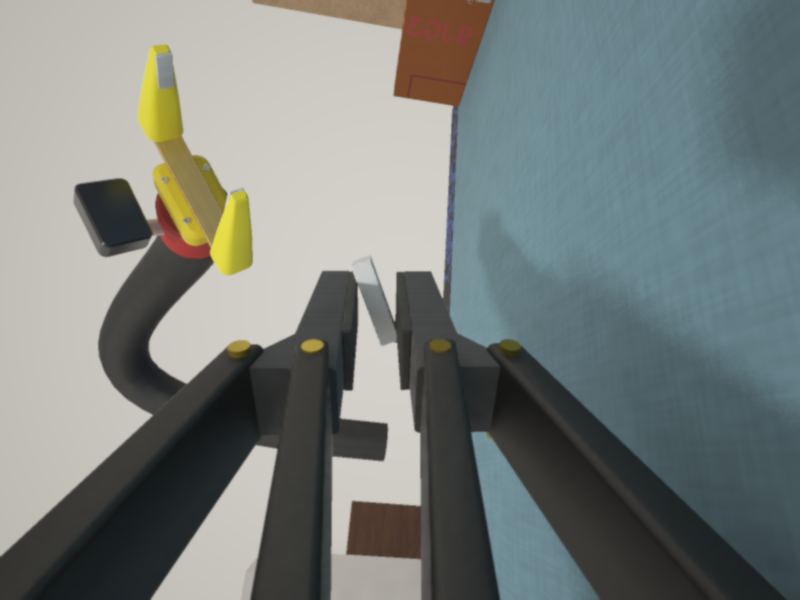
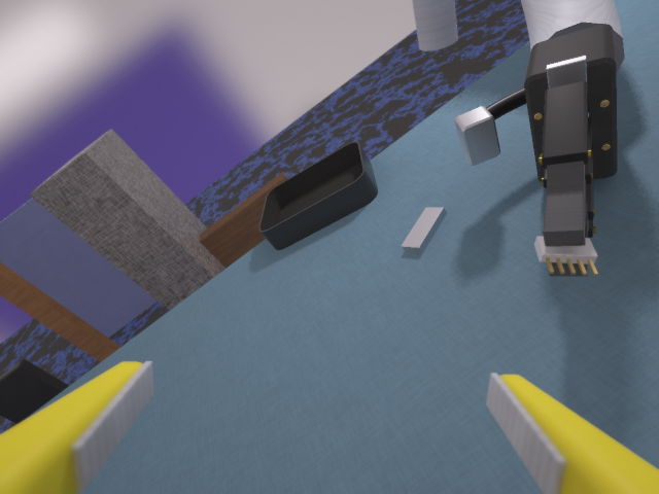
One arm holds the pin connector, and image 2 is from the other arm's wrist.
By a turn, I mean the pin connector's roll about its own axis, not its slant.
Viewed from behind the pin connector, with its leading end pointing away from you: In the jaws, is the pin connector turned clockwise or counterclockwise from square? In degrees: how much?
20° counterclockwise
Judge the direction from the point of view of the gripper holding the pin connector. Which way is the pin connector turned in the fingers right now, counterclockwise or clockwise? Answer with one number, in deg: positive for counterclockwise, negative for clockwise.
20
